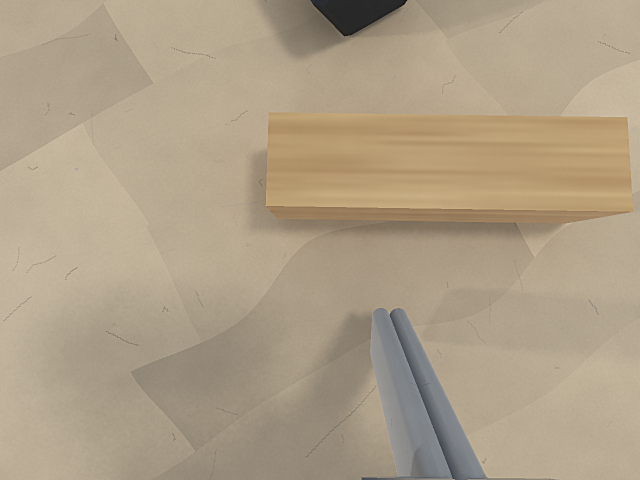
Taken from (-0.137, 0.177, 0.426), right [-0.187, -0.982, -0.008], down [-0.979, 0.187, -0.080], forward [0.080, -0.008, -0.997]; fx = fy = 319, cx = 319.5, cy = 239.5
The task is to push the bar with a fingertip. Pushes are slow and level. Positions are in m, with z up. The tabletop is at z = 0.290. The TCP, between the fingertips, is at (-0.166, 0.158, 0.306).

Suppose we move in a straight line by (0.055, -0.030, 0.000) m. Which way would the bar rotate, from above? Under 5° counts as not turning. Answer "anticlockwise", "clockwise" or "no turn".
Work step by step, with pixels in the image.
The push goes from (387, 331) to (434, 173).
In the image, it goes mostly up.
The center of mass is at (432, 173).
The push's line passes through the center of mass.
Pushing up, through the center of mass, slides it with almost no turn.
Answer: no turn
